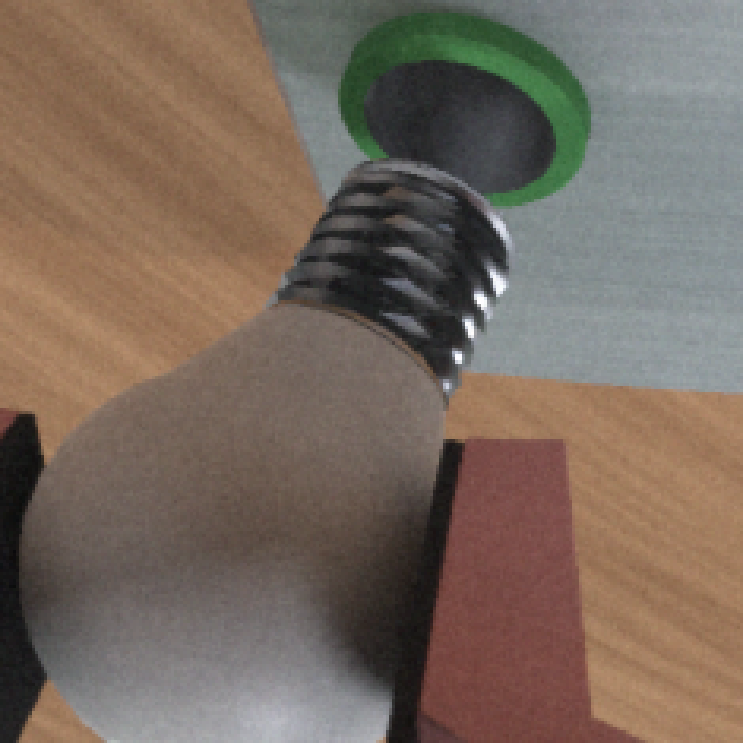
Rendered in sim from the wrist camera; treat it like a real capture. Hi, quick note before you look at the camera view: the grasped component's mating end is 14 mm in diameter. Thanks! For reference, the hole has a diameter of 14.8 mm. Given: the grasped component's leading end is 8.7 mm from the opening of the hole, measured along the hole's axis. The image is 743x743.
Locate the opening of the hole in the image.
(458, 130)
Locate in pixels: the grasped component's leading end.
(430, 222)
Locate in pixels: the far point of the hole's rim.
(440, 186)
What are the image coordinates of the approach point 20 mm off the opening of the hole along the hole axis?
(388, 351)
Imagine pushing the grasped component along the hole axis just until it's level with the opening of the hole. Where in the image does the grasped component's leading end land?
(459, 132)
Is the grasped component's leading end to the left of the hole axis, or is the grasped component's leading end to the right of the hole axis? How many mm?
Right, 0.1 mm
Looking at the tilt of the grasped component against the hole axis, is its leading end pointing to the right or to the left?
Right
